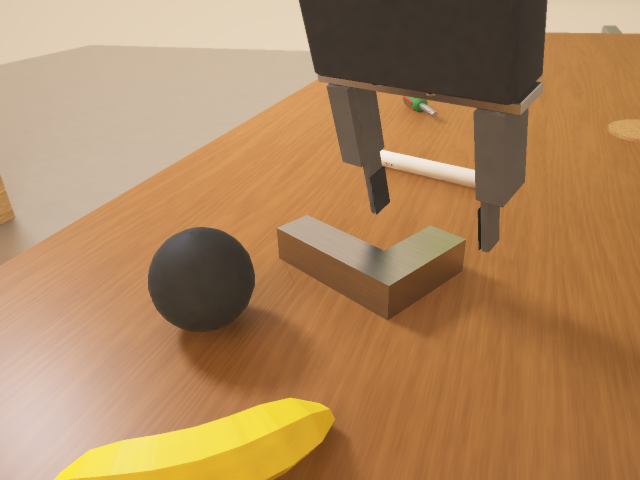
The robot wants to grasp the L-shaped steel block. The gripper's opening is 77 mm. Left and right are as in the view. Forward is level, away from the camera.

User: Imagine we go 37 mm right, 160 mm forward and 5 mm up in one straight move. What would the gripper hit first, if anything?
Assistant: Nothing
